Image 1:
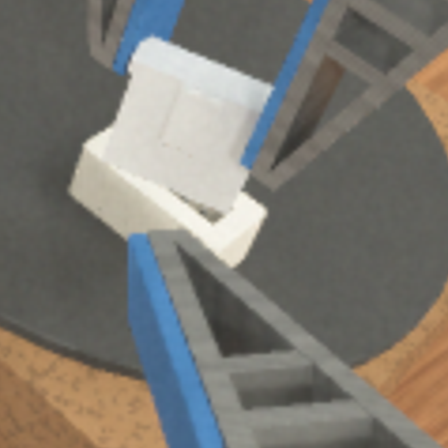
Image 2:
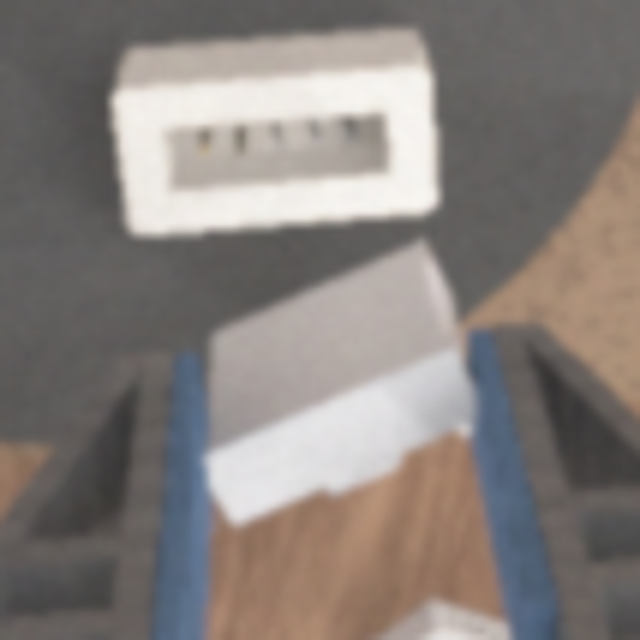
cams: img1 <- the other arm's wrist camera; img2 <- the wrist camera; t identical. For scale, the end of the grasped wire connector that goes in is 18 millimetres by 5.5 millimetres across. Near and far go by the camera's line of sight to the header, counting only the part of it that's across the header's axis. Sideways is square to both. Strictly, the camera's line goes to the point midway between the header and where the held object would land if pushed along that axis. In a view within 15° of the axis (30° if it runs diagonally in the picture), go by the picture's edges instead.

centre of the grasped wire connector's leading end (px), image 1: [169, 176]
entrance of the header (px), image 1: [174, 178]
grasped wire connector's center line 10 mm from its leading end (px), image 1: [192, 122]
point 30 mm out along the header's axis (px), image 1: [243, 15]
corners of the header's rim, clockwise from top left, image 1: [114, 149], [138, 133], [236, 207], [213, 225]
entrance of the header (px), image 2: [278, 152]
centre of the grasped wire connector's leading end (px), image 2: [331, 314]
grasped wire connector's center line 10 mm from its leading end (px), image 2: [337, 379]
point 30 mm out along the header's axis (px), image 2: [282, 333]
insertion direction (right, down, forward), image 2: [-0.09, -0.40, 0.91]
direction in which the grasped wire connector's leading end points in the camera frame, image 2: [-0.09, -0.40, 0.91]
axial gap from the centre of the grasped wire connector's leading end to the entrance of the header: 9.3 mm
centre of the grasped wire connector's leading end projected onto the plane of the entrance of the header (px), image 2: [327, 260]
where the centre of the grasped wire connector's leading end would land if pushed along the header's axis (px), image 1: [150, 223]

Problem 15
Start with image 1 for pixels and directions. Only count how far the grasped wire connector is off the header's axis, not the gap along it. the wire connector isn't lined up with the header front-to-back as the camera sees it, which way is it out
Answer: forward, toward the camera

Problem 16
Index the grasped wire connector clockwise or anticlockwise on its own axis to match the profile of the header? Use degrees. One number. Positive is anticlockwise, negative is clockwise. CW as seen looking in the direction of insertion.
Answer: -21

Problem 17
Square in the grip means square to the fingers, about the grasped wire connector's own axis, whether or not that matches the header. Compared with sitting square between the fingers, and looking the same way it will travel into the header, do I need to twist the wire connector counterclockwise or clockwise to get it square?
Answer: clockwise

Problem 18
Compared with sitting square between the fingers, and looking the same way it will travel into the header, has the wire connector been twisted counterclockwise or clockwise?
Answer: counterclockwise

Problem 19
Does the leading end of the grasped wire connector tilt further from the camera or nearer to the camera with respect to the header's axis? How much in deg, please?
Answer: 0°

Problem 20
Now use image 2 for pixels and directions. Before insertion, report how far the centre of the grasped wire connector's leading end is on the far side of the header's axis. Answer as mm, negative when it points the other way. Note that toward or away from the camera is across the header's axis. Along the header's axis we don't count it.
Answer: 10.1

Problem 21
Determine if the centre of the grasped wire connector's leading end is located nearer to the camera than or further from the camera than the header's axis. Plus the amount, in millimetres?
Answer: 10.1 mm further
